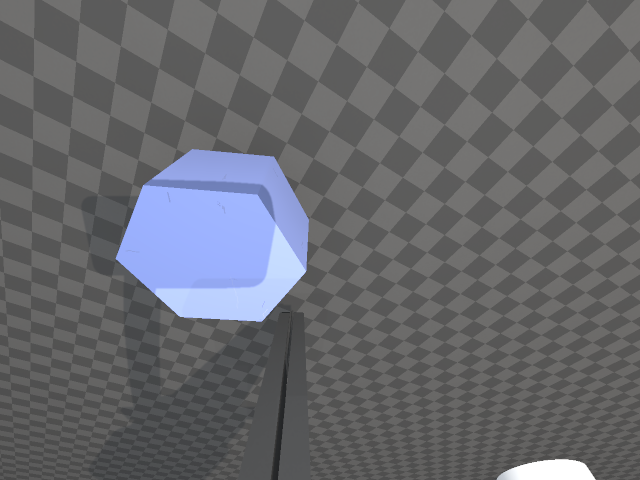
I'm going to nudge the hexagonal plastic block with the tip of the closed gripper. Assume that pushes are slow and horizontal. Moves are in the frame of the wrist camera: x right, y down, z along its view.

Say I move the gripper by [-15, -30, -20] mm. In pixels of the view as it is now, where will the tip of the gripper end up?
[251, 261]

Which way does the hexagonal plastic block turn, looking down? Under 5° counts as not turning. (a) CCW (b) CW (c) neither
c
